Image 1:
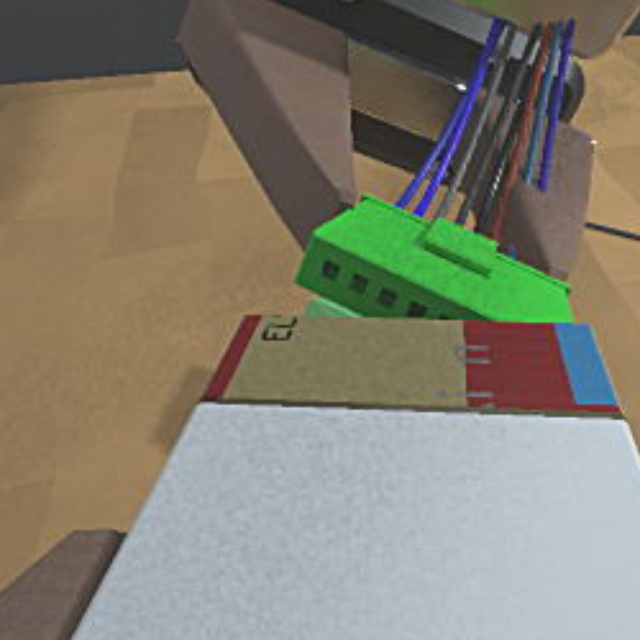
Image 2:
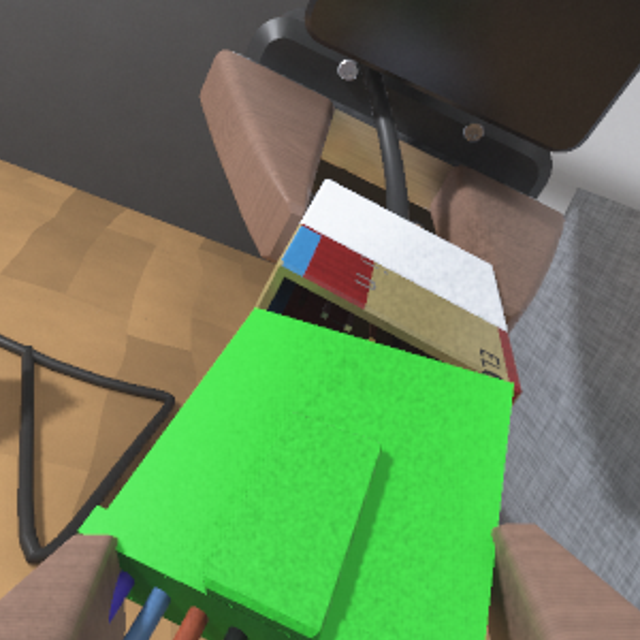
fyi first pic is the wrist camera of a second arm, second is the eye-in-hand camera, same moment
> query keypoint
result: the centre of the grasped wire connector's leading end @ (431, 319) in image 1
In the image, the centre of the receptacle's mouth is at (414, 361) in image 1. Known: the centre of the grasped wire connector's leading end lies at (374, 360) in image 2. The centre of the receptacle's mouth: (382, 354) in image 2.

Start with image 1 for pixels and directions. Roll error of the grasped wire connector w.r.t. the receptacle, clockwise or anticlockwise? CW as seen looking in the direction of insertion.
anticlockwise
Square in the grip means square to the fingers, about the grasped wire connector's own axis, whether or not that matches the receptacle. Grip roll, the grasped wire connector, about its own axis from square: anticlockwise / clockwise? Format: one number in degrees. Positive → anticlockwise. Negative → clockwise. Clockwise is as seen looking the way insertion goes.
-0.6
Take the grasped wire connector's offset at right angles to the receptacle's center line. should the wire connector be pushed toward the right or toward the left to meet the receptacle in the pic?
toward the left
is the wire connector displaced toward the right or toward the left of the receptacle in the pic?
toward the right
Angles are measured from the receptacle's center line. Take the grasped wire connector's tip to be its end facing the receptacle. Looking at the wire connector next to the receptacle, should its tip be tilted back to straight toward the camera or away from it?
Its tip should be tilted back away from the camera.
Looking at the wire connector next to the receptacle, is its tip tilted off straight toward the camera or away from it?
Its tip is tilted off toward the camera.
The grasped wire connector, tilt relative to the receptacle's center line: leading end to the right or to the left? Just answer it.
left
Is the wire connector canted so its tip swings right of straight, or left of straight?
Left
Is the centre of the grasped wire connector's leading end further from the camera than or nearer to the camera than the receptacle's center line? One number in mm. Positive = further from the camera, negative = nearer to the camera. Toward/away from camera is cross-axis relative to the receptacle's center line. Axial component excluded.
-1.7
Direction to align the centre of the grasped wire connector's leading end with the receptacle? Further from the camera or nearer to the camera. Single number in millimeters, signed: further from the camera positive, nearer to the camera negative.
1.7
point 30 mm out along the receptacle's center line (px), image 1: (425, 222)
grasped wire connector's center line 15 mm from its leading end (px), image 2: (321, 491)
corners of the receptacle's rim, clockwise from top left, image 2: (284, 276), (506, 395), (479, 433), (263, 316)
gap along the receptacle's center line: 4.2 mm
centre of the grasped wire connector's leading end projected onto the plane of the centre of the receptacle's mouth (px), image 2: (377, 338)
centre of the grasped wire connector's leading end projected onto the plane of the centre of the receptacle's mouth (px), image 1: (429, 345)
